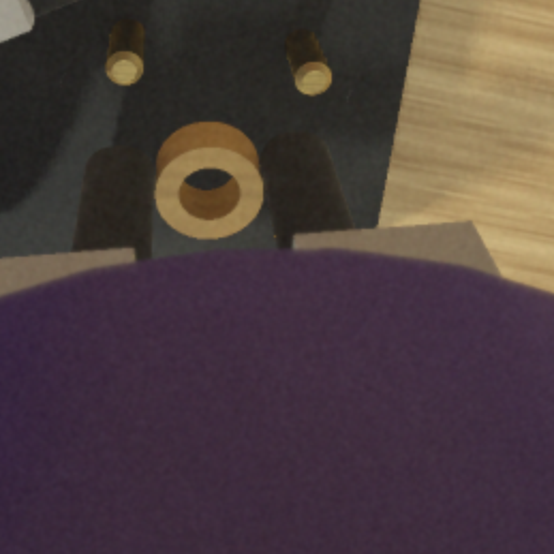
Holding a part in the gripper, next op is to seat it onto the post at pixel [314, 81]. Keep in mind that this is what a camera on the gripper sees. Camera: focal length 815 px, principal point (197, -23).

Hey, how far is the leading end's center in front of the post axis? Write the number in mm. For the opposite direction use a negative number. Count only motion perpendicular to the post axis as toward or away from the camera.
+9.2
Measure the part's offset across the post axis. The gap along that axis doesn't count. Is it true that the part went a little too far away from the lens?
No
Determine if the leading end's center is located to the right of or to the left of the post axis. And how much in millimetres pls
22.6 mm left
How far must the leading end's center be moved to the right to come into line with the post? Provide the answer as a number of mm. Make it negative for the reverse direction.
+22.6
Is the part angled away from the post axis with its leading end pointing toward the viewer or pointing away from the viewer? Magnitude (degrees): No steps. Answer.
0 degrees
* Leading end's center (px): (207, 165)
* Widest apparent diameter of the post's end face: 24 px
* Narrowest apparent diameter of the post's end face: 21 px
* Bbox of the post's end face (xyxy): [302, 70, 326, 92]
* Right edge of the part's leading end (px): (257, 154)
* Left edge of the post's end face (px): (302, 84)
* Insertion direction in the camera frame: [-0.03, -0.35, 0.94]
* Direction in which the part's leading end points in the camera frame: [-0.03, -0.35, 0.94]
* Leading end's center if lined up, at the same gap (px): (350, 183)
